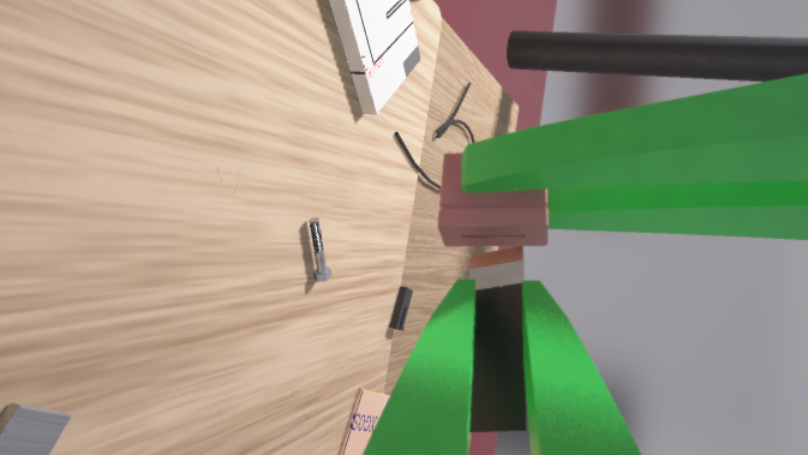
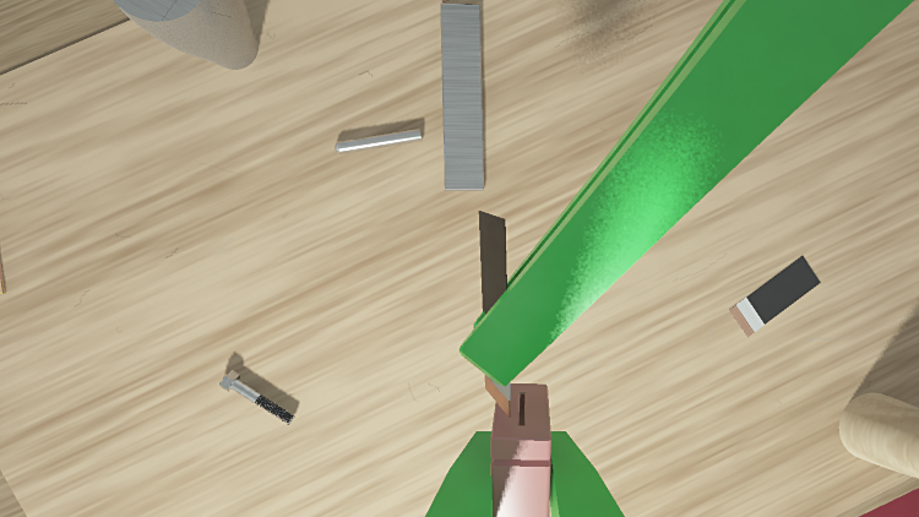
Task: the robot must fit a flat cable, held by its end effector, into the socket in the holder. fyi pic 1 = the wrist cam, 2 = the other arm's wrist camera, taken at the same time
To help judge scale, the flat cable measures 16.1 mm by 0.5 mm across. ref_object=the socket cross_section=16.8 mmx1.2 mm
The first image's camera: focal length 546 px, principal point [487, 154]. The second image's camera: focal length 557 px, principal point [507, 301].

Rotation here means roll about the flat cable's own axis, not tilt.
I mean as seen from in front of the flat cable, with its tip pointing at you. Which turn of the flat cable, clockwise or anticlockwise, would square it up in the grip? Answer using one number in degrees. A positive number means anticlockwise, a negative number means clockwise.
29.0

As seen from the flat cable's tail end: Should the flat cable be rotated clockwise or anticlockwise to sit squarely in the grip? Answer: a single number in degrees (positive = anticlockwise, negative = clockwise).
-29.0
